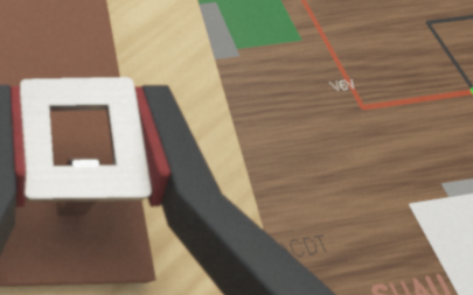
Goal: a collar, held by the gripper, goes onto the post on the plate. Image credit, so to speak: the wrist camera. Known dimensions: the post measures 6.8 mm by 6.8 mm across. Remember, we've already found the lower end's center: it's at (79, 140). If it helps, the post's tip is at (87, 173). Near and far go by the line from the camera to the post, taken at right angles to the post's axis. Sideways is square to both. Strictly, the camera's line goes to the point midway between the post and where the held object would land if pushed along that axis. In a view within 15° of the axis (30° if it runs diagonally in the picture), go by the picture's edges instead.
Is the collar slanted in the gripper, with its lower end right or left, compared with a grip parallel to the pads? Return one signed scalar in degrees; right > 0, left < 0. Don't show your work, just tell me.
+3

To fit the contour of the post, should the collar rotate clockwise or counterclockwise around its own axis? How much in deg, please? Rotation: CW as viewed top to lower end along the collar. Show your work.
Across its lower end, its midline runs from (22, 141) to (137, 139)
Matched to the post, that would run from (22, 142) to (137, 138)
So it's rolled about 1° clockwise
=> 1 degree counterclockwise

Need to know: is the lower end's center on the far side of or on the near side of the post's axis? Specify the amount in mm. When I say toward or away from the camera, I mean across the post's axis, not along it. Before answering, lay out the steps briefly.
Lower end at (79, 140), post at (87, 173)
Gap along the axis ≈ 1.8 mm
Pushed straight on, it lands at (78, 142)
Its miss has a component of 21.3 px to the far side
Scale that way ≈ 4.59 px/mm
Offset = 21.3 / 4.59 = 4.6 mm
=> 4.6 mm to the far side

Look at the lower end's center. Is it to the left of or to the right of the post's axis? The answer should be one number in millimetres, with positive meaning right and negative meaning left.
-4.4

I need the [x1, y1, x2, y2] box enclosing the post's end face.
[73, 160, 100, 186]

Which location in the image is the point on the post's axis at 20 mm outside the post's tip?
(104, 145)

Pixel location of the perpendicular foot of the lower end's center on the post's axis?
(88, 171)
